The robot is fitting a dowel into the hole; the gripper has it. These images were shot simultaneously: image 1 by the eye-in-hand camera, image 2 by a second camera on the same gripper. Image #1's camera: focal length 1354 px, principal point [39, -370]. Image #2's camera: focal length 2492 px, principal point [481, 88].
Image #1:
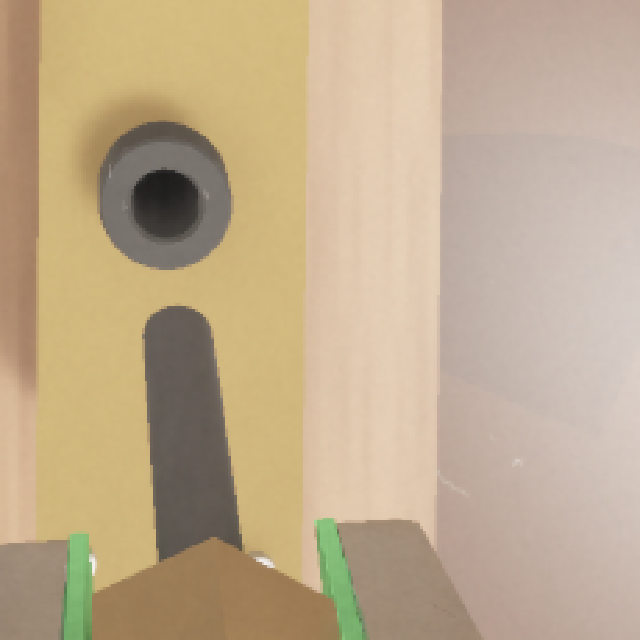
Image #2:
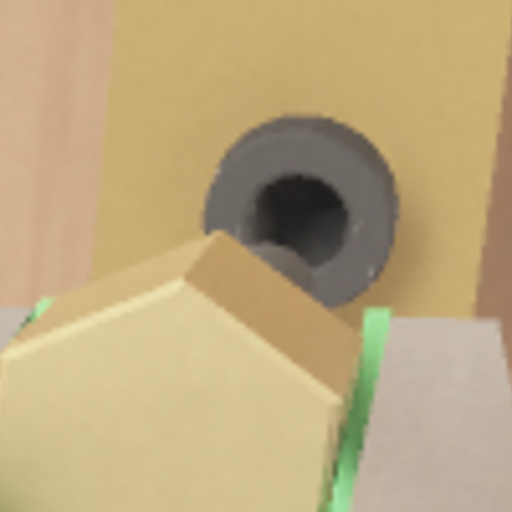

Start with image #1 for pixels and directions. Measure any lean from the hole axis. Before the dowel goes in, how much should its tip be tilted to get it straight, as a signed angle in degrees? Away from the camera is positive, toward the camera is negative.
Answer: +9°
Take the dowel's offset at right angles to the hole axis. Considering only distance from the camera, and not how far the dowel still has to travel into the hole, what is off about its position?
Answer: It is too far from the camera
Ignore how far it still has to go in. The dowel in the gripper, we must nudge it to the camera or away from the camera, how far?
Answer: To the camera, 2.7 mm.
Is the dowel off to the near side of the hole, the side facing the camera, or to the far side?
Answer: far
